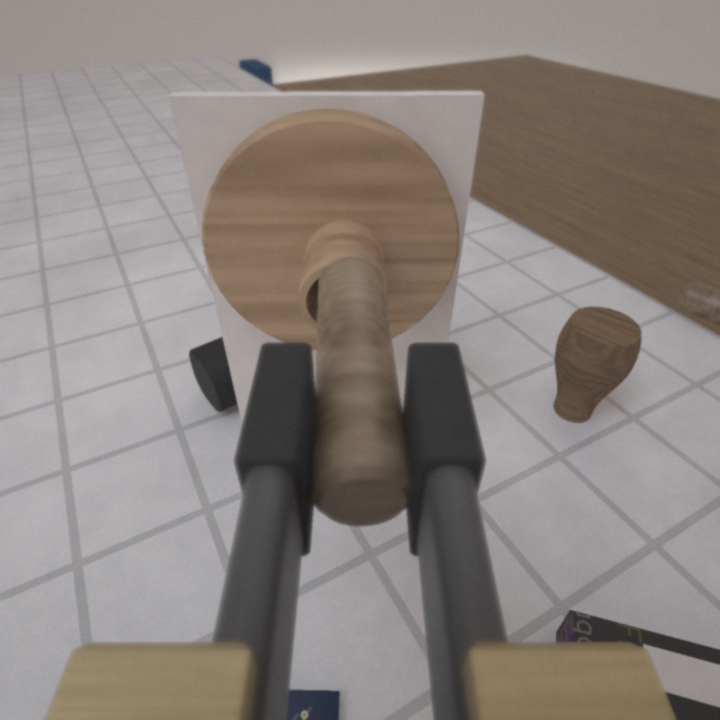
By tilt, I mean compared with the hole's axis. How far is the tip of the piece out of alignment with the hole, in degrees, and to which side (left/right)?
2 degrees, left
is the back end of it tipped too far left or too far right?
right
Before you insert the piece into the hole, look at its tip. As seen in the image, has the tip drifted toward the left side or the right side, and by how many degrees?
The left side, 2 degrees
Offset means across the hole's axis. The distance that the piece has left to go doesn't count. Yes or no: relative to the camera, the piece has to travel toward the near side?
No
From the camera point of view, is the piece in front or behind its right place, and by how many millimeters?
In front, 7.3 mm
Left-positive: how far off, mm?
-1.9 mm
